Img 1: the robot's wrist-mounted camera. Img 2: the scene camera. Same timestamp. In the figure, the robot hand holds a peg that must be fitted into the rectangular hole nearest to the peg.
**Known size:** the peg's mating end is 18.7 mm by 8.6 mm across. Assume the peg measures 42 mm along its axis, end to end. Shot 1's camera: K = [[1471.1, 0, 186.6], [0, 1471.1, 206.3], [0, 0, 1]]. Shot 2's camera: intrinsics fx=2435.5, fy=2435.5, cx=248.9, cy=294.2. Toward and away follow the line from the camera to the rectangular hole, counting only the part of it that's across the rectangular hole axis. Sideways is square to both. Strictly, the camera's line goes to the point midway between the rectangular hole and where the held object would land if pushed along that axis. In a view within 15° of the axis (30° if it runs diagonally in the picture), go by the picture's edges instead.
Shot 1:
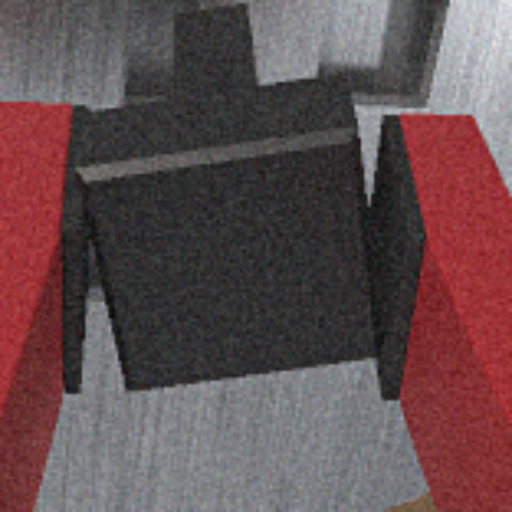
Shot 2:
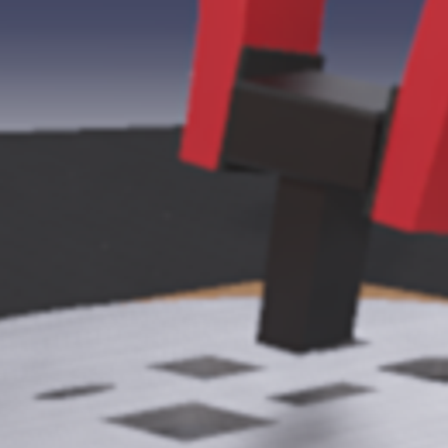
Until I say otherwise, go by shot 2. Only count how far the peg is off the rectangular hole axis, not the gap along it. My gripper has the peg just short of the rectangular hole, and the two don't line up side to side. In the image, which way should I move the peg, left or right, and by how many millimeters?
Right, 2.9 mm
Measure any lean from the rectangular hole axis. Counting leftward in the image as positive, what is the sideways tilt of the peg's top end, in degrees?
-7°
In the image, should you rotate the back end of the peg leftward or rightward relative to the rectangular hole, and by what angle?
Leftward, 7°
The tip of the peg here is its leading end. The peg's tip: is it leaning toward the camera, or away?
away
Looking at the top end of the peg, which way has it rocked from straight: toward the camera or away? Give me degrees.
Toward the camera, 4°
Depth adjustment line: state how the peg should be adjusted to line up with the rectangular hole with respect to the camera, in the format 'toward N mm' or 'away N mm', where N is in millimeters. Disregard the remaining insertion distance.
toward 5.5 mm
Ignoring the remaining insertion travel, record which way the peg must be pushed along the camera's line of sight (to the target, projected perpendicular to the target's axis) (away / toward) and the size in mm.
Toward, 5.5 mm
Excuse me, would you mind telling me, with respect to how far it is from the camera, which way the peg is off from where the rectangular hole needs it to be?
Too far from the camera
